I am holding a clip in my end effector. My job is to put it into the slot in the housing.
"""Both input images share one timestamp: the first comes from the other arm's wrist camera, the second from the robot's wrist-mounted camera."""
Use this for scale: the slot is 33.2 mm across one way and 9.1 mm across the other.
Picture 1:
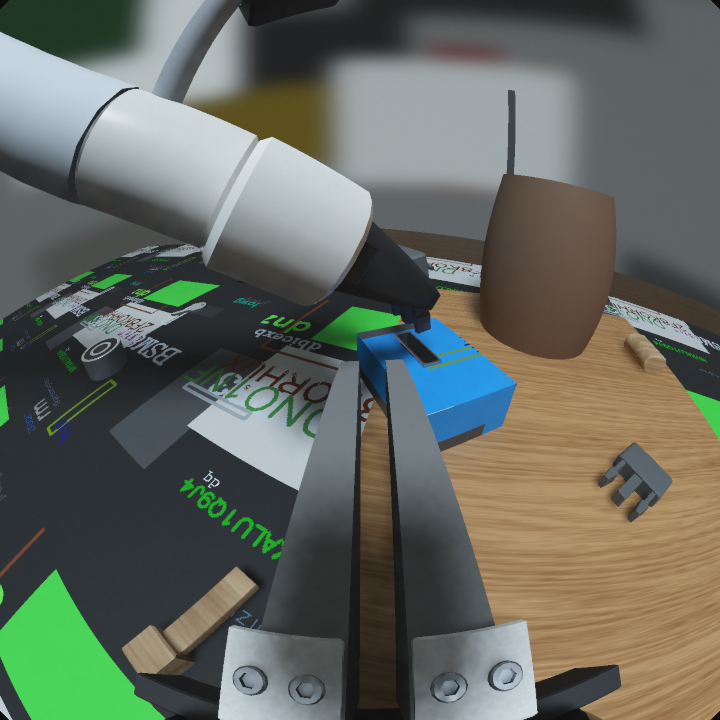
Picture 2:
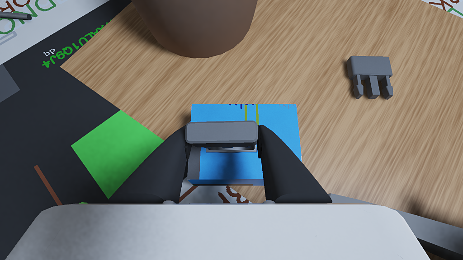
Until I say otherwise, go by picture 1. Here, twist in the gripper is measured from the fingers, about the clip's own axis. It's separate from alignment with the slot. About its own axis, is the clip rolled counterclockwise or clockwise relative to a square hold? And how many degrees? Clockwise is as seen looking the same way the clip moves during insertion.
0°
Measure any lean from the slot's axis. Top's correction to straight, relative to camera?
2° away from the camera.
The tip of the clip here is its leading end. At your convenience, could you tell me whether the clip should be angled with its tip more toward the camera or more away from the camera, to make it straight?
Toward
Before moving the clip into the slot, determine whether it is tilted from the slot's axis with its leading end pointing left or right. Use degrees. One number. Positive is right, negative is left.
11
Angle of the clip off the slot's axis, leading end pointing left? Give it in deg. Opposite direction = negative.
-11
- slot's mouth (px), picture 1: (416, 346)
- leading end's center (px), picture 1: (410, 321)
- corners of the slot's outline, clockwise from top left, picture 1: (396, 334), (409, 332), (439, 359), (424, 363)
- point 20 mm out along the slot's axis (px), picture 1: (419, 314)
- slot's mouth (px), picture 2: (231, 144)
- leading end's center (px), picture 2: (228, 142)
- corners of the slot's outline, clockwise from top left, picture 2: (208, 138), (254, 137), (254, 150), (207, 150)
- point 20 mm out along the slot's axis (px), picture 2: (231, 134)
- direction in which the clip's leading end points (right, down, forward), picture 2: [0.07, 0.18, 0.98]
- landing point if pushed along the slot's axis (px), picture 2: (228, 148)
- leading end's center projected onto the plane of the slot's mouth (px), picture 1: (409, 346)
